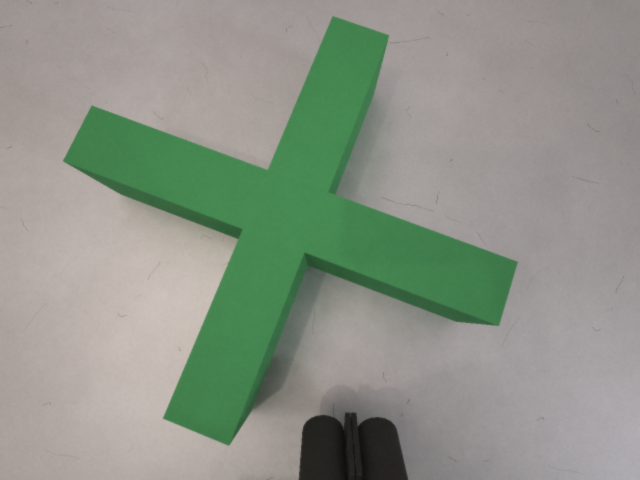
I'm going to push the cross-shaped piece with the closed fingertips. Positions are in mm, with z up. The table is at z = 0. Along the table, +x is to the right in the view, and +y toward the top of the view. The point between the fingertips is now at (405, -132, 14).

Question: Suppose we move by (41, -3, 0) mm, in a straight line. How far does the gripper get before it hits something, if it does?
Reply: All the way

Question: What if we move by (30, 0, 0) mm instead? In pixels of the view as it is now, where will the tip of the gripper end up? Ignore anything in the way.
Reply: (454, 431)

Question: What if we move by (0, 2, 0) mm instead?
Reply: (349, 422)

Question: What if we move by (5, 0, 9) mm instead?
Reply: (369, 441)
